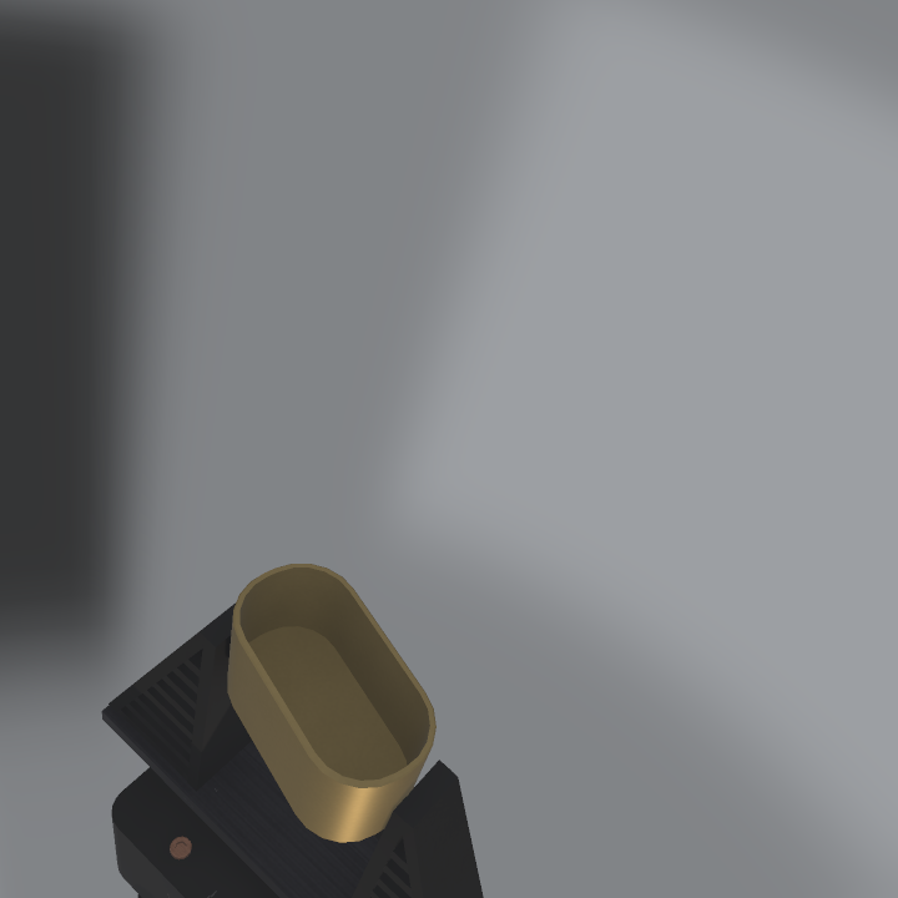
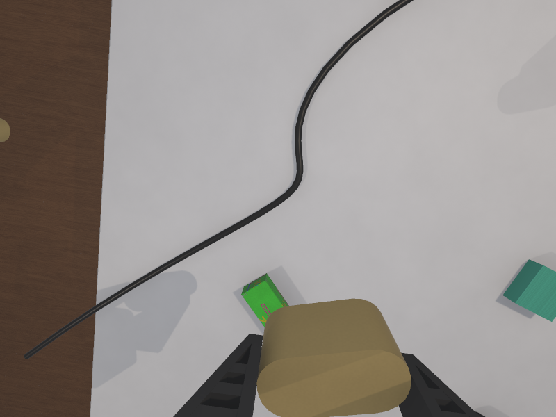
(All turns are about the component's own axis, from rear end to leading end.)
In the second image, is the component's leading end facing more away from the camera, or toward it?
Away
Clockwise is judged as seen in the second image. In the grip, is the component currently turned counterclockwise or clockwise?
Counterclockwise
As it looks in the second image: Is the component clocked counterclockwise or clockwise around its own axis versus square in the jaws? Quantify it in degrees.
Counterclockwise, 15.7 degrees
